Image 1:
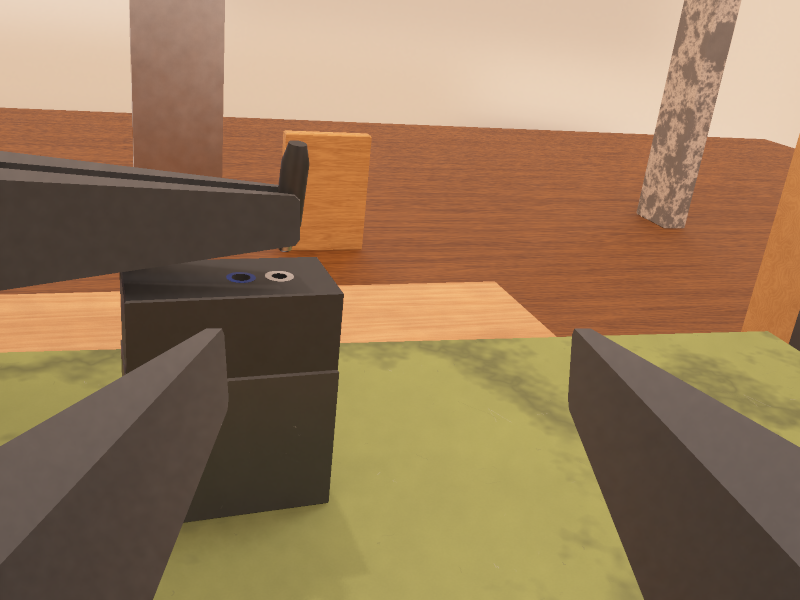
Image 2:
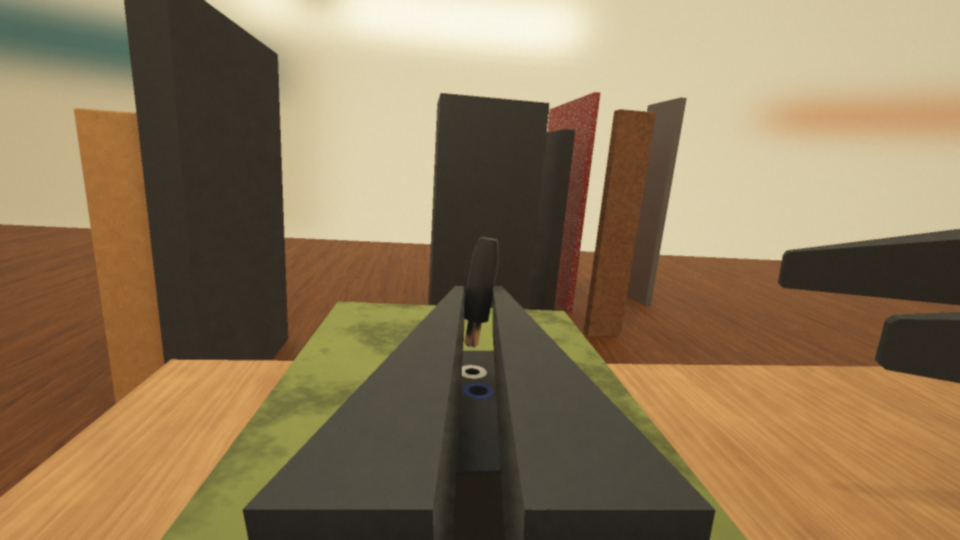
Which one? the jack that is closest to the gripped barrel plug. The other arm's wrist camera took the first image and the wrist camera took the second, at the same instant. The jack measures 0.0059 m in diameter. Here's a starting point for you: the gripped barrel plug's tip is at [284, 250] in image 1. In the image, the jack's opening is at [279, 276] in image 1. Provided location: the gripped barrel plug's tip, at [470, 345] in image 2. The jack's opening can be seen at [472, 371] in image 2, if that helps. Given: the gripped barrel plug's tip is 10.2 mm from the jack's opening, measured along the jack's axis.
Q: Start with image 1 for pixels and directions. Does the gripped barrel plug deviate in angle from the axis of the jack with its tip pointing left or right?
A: left

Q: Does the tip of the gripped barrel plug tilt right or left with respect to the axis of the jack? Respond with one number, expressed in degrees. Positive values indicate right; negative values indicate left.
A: -4

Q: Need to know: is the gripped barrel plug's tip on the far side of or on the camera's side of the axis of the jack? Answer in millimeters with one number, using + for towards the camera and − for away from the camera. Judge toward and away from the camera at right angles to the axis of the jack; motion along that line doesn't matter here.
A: -1.4

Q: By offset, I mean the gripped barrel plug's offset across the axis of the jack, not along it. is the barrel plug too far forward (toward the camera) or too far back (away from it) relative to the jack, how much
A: too far back, 1.4 mm

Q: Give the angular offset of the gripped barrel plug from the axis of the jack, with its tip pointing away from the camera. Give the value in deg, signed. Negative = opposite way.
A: +5

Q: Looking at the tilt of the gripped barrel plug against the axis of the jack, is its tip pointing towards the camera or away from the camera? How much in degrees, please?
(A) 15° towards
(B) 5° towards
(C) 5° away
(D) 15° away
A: C

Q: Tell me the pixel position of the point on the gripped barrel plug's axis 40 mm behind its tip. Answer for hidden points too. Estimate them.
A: [297, 148]

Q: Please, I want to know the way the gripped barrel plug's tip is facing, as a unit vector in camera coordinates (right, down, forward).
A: [-0.18, 0.87, 0.45]

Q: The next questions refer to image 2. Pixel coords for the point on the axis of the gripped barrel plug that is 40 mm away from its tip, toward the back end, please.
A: [487, 243]

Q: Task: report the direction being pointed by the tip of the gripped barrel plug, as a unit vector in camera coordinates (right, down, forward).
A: [-0.16, 0.97, 0.18]

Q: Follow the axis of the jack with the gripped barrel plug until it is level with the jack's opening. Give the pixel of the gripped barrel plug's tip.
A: [469, 369]

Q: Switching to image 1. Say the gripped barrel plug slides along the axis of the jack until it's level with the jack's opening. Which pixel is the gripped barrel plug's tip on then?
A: [283, 274]

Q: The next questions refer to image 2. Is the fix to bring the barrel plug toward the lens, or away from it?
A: Toward the lens, 1.4 mm.

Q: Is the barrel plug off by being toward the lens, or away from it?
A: Away from the lens, 1.4 mm.
